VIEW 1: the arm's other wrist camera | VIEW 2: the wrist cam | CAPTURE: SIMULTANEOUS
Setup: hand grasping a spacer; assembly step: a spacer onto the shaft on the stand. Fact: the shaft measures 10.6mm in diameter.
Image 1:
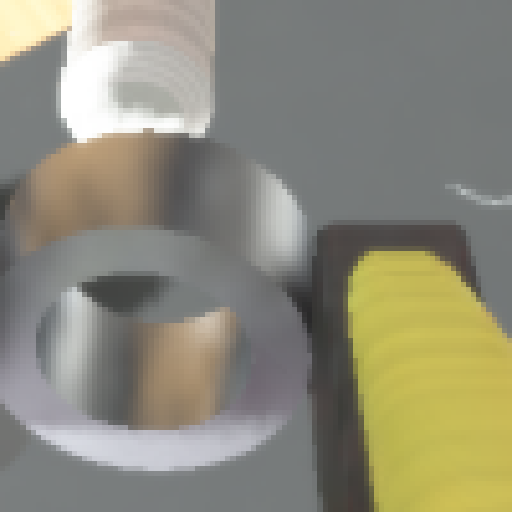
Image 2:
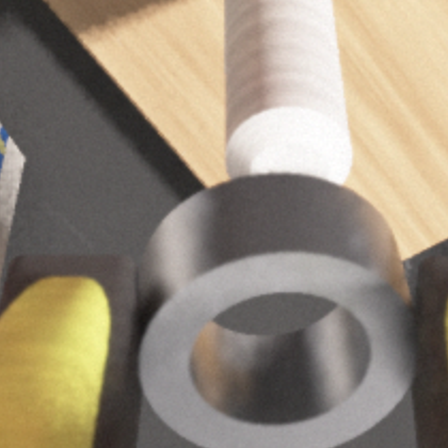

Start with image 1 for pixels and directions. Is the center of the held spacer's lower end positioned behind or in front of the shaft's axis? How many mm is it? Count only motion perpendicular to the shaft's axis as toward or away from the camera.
0 mm
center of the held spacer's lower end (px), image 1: (156, 249)
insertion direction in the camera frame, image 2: [-0.05, -0.50, 0.86]
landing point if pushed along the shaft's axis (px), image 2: (266, 170)
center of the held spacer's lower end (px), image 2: (270, 273)
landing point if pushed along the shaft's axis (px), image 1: (163, 125)
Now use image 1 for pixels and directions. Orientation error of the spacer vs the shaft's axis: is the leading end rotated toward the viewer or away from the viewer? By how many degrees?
0 degrees
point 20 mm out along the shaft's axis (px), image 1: (118, 334)
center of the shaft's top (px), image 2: (289, 174)
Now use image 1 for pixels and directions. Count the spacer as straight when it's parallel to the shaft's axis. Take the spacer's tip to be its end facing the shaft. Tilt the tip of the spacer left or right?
Left
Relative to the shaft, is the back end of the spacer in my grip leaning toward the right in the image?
No
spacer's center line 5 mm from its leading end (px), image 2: (276, 321)
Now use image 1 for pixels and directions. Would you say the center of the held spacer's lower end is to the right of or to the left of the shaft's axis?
right
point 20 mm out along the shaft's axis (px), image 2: (301, 353)
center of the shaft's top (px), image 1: (135, 120)
